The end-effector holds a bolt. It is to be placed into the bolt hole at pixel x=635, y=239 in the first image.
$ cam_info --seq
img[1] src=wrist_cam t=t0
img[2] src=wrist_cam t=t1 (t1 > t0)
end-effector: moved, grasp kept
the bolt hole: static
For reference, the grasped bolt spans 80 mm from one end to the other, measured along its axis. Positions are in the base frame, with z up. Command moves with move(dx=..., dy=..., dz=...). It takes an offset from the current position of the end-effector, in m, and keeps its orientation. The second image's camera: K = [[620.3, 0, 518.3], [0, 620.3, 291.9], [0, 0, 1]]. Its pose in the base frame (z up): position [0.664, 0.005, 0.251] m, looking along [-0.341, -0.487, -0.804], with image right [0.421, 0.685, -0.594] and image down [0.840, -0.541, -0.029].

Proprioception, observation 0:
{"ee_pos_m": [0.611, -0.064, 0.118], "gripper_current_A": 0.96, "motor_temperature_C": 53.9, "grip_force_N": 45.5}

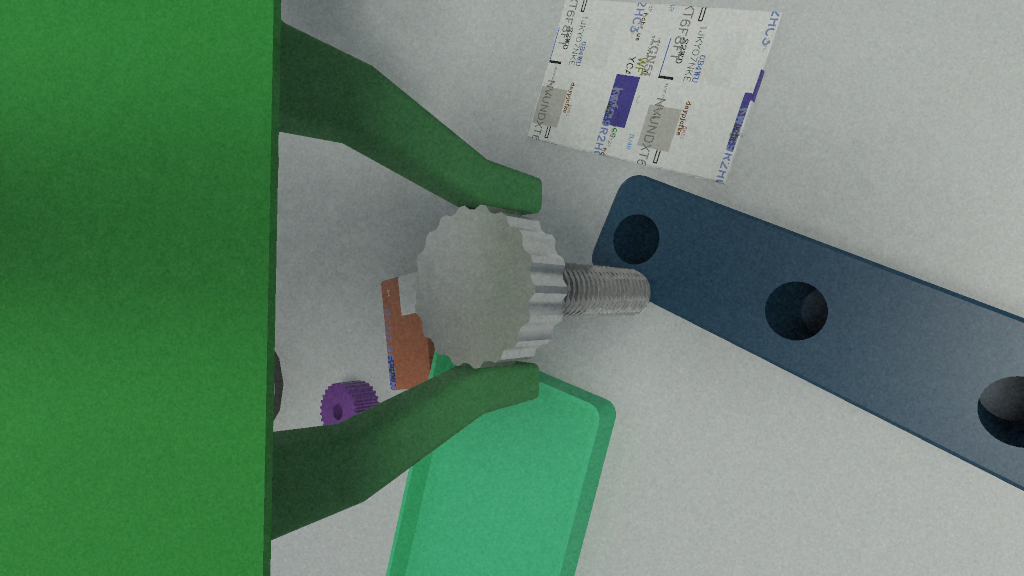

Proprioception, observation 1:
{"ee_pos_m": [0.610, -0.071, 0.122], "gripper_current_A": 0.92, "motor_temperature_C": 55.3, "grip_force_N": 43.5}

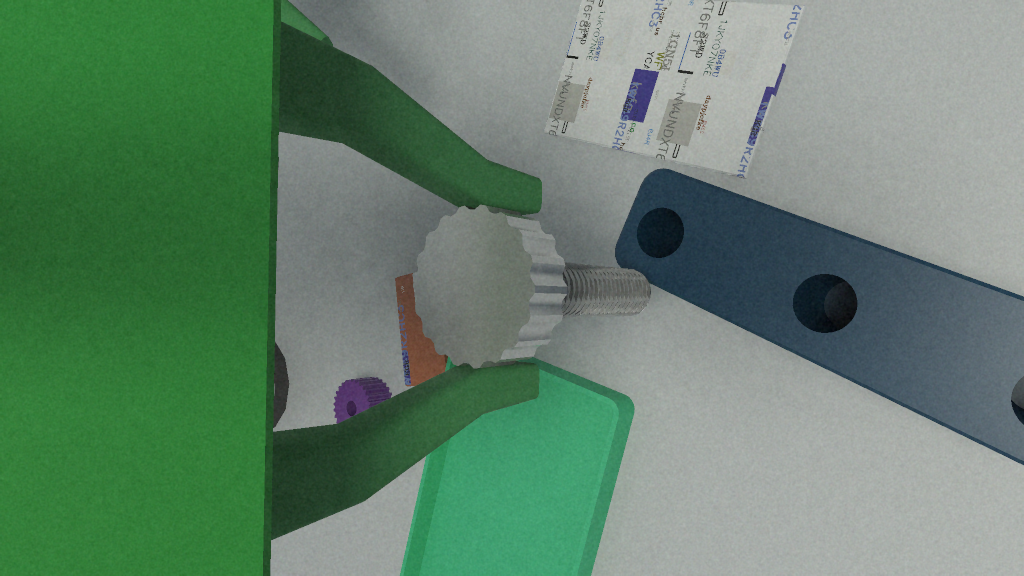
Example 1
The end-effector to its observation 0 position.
move(dx=0.001, dy=0.007, dz=-0.004)
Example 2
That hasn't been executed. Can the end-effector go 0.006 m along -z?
move(dx=0.000, dy=0.000, dz=-0.006)
